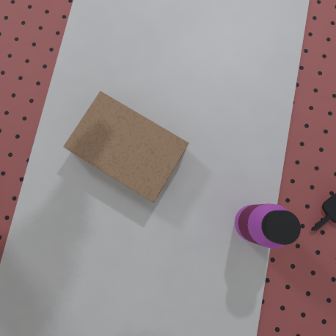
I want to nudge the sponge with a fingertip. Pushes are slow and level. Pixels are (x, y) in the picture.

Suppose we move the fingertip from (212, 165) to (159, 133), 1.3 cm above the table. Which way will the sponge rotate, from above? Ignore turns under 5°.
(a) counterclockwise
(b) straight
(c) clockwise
a
